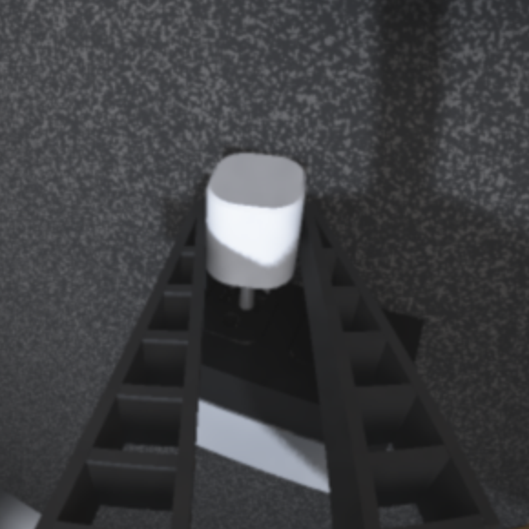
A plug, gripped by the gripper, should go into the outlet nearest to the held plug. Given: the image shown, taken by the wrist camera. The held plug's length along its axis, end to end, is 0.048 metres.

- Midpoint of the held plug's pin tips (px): [248, 294]
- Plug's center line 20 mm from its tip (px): [252, 251]
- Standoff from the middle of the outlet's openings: 9.8 mm
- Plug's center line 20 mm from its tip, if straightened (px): [250, 253]
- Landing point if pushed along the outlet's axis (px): [247, 312]

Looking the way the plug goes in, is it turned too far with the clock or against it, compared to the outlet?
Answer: Against it

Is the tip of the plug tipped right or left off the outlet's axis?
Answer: Left

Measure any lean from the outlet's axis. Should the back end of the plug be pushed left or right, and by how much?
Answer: Left, 2°

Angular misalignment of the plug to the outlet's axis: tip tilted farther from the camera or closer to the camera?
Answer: Closer

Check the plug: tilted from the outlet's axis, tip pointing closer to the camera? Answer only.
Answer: Yes
